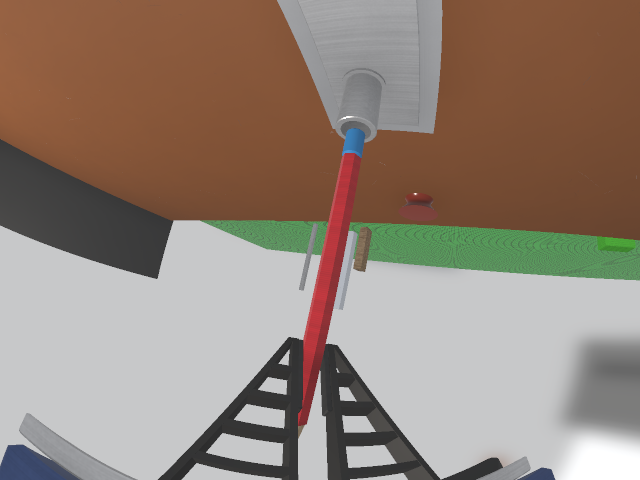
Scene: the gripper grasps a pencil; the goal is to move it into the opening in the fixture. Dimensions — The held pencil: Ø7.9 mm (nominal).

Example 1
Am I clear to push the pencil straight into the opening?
Yes. It's lined up and straight, so guide it straight in.
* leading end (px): (356, 132)
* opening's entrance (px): (355, 131)
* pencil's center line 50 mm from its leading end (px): (334, 248)
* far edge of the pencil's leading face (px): (355, 136)
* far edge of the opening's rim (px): (354, 139)
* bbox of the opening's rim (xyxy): [340, 120, 371, 140]
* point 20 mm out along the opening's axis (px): (348, 170)
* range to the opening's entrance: 10.9 cm
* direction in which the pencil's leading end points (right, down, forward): [0.21, -0.95, 0.23]
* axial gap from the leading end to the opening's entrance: 1 mm
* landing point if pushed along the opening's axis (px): (356, 130)
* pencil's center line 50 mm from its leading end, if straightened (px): (333, 248)
